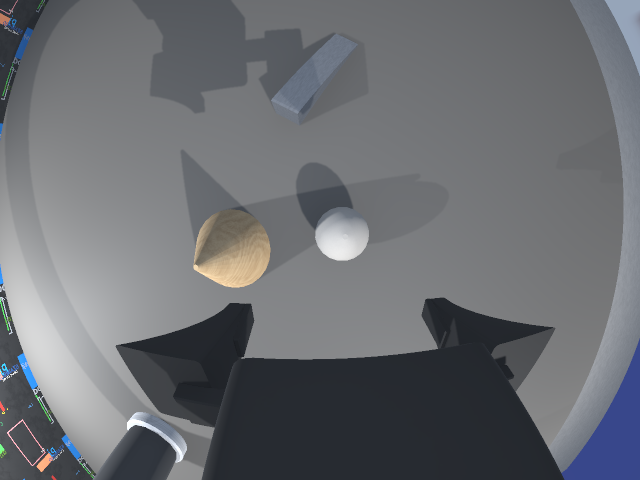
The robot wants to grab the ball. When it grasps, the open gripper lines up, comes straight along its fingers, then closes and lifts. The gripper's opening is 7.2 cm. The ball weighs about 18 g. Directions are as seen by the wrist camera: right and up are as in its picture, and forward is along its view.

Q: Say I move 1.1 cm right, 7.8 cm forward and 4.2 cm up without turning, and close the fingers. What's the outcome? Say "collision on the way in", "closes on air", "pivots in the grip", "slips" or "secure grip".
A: secure grip

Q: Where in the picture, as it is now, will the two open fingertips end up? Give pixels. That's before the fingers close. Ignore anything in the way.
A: (295, 222) and (395, 222)
